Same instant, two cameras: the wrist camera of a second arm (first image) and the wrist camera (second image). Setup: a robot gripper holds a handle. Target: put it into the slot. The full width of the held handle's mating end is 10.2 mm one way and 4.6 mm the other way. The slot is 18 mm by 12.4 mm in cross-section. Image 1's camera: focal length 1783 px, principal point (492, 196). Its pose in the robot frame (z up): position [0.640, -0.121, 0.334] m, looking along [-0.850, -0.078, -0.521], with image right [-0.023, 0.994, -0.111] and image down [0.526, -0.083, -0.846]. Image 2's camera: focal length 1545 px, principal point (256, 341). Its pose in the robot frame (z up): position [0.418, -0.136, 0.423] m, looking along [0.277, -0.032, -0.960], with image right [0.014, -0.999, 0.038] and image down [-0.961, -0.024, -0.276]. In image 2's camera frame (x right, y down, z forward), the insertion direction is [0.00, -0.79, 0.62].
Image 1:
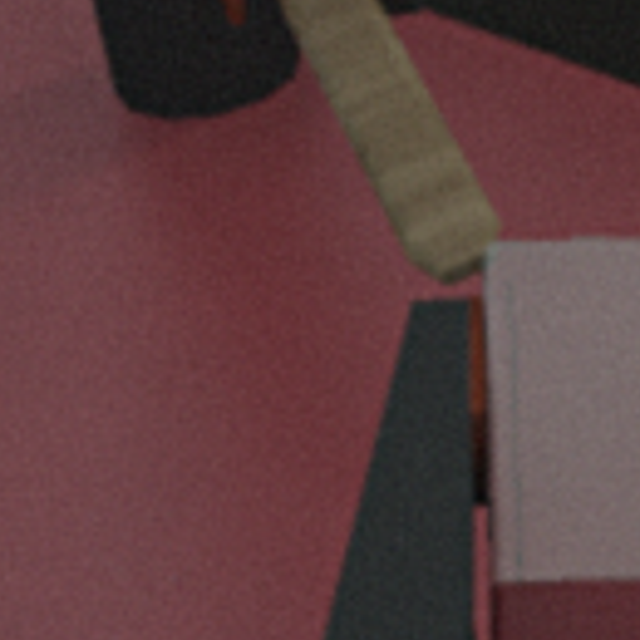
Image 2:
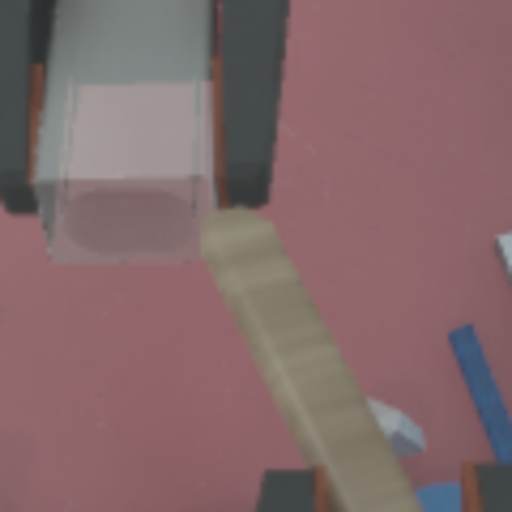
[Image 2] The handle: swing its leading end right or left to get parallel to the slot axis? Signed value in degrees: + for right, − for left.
+22.1
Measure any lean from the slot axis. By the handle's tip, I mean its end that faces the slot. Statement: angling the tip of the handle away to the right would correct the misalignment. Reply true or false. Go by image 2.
true
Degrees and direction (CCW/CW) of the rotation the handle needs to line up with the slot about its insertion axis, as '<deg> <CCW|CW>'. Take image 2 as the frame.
8.6 CCW
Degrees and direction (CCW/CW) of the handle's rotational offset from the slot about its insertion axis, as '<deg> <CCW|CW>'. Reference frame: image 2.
8.6 CW
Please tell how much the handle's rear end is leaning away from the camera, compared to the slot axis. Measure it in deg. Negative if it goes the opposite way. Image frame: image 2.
+0.4
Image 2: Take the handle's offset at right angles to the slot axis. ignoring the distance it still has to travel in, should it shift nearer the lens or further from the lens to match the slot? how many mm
further from the lens, 3.3 mm
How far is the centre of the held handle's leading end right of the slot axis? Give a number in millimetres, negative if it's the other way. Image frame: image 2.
+12.8
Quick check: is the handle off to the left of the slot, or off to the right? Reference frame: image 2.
It's off to the right.
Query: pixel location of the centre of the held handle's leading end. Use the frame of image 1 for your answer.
(468, 269)
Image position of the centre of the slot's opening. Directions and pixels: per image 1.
(597, 285)
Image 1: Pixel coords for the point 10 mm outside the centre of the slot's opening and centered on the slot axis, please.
(592, 206)
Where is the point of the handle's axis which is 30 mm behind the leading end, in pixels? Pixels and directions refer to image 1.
(366, 73)
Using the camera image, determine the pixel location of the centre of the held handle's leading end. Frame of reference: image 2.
(225, 216)
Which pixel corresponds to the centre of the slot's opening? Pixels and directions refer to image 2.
(128, 222)
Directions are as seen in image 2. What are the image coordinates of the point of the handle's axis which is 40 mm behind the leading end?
(350, 458)
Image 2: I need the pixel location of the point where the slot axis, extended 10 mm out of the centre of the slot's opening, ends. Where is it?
(124, 279)
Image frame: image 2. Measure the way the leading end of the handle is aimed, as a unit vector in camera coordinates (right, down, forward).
[-0.38, -0.75, 0.55]
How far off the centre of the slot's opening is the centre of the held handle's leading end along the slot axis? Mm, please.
1.3 mm
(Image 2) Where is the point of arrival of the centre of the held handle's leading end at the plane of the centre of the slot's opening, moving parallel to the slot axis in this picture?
(225, 209)
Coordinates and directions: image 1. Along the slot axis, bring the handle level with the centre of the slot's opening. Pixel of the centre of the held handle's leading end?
(469, 279)
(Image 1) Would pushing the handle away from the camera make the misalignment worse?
No
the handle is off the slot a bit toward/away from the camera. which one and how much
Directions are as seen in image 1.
toward, 2.0 mm
